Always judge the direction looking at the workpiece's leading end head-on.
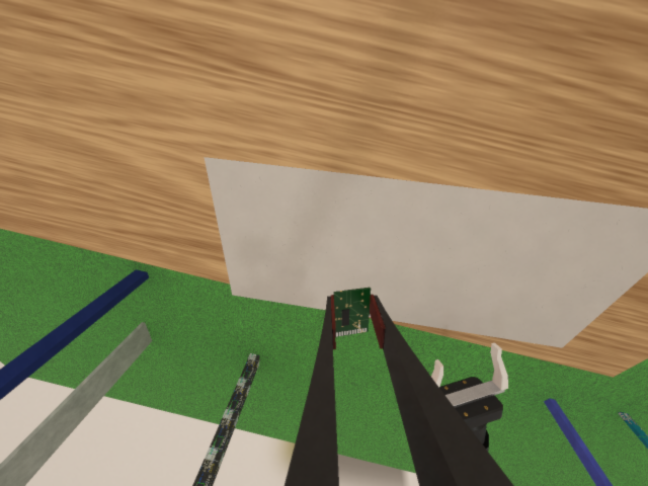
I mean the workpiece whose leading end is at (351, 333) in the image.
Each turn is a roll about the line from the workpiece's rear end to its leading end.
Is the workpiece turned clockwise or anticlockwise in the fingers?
clockwise
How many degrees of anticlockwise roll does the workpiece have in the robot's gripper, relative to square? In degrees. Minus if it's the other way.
-11
